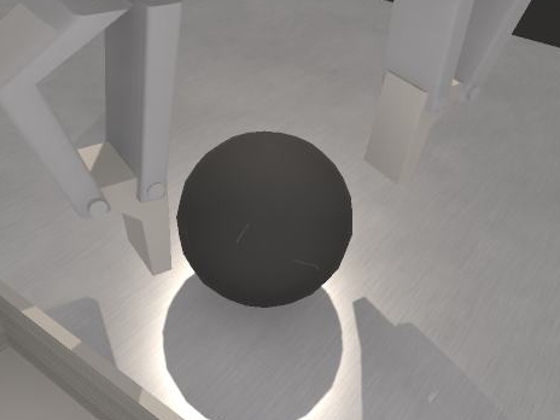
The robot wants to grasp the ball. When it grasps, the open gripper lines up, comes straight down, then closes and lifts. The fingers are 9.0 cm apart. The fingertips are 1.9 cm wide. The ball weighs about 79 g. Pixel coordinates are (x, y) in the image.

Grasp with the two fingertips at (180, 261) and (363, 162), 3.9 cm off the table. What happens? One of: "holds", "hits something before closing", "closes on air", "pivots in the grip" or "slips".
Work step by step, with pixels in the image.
Way in: clear.
The fingers overlap it by 2.4 cm from their tips.
Width at the pads: 6.0 cm
Once gripped, the pads press on it about 10° from head-on.
Weight: about 79 g
Center of mass: (264, 220), 0.5 cm horizontally from the middle of where it's gripped
The pads can hold that.
Answer: holds
